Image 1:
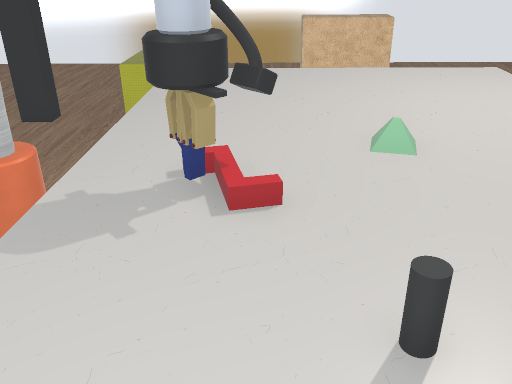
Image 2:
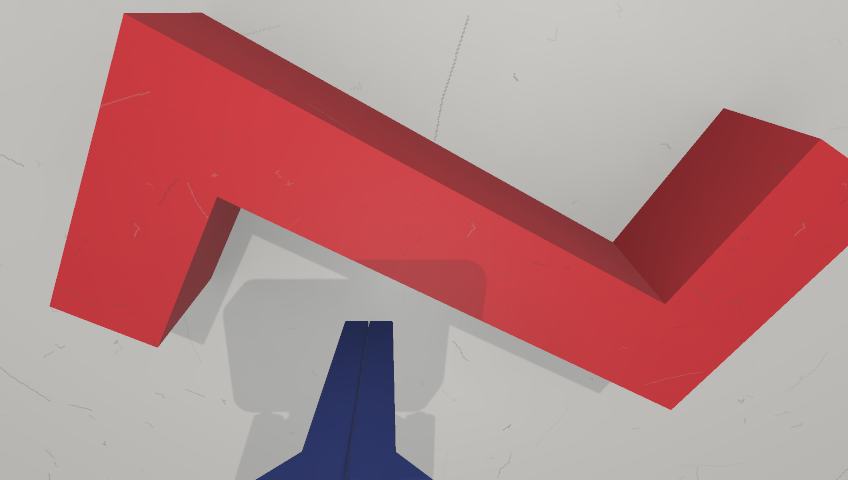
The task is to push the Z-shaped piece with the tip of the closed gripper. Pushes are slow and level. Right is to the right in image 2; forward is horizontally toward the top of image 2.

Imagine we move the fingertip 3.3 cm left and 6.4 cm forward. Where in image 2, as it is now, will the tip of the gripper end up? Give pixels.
(145, 50)

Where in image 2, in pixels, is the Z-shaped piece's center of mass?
(450, 223)

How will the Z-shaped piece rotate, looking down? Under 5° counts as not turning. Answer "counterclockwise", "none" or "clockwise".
clockwise

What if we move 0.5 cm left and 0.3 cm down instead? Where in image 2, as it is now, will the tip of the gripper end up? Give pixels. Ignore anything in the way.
(351, 348)
